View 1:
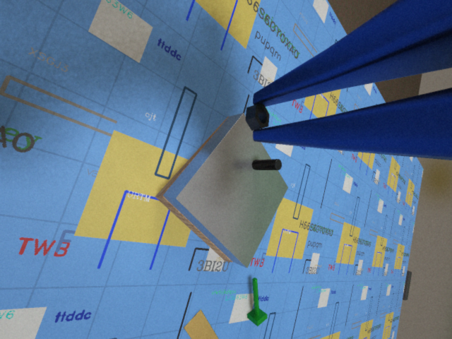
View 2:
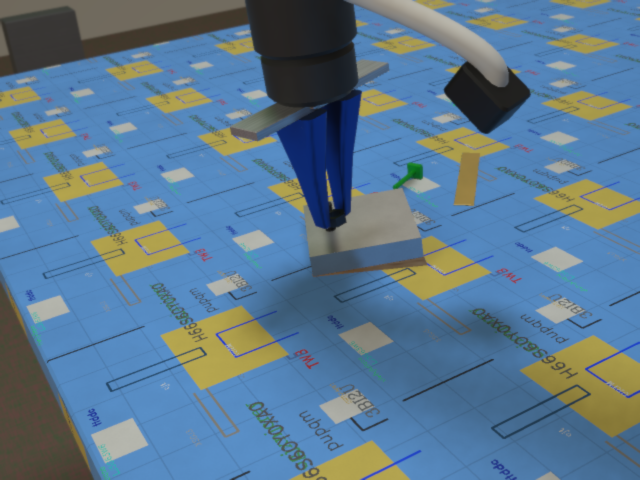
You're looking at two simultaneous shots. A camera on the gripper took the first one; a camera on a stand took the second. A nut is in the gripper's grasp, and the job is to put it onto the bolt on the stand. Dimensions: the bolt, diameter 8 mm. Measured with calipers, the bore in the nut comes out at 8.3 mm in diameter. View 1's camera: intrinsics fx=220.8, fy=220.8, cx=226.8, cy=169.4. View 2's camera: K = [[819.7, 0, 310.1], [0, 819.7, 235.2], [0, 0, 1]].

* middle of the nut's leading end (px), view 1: (252, 118)
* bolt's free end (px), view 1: (278, 164)
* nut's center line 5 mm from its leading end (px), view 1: (259, 116)
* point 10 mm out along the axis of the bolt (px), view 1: (291, 164)
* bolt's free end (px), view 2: (326, 203)
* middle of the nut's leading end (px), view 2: (337, 222)
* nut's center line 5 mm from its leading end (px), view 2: (335, 216)
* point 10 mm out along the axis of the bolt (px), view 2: (324, 191)
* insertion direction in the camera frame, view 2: [0.17, 0.87, 0.47]
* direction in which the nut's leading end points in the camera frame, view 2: [0.27, 0.84, 0.46]
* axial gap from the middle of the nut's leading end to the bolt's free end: 5.1 mm
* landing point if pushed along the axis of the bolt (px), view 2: (338, 229)
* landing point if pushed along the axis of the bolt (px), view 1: (245, 120)
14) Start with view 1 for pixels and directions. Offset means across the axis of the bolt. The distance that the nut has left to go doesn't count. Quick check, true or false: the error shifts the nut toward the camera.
True
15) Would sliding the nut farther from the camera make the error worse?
No
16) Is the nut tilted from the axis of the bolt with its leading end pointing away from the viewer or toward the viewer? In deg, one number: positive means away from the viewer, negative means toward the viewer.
-5
